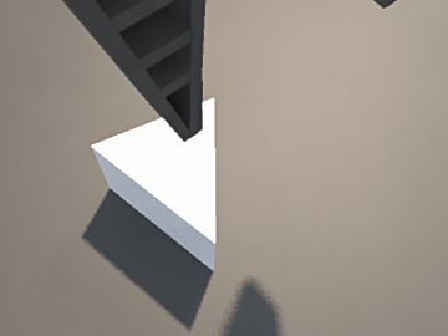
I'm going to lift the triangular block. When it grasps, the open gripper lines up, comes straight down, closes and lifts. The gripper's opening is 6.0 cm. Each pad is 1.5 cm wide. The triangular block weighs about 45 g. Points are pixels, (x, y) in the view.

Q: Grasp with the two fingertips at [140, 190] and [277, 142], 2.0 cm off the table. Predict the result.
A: A finger hits the triangular block on the way in.
